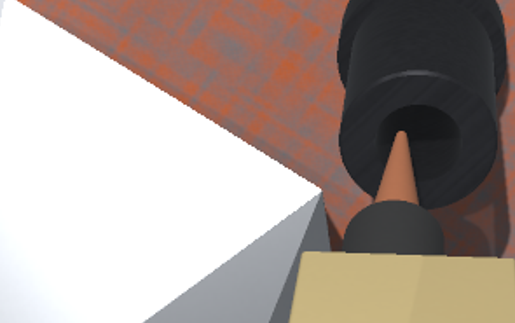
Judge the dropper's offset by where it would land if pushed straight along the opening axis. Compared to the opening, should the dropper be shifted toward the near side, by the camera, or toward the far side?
Toward the far side, 1.5 mm.
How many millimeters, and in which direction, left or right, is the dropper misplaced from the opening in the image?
2.2 mm, left
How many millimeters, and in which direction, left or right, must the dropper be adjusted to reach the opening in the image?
2.2 mm, right
